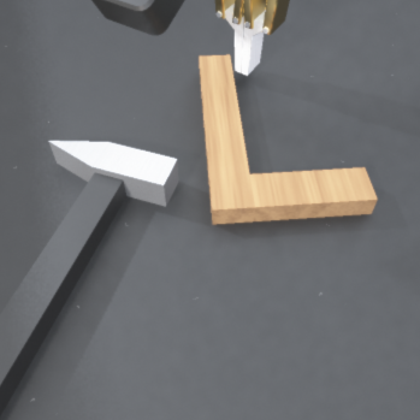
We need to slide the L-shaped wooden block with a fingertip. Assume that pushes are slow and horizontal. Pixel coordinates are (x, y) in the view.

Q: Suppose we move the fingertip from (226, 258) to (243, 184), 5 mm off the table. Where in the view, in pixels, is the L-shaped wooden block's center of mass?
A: (248, 147)

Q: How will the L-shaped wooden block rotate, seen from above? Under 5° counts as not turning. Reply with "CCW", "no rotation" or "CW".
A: no rotation
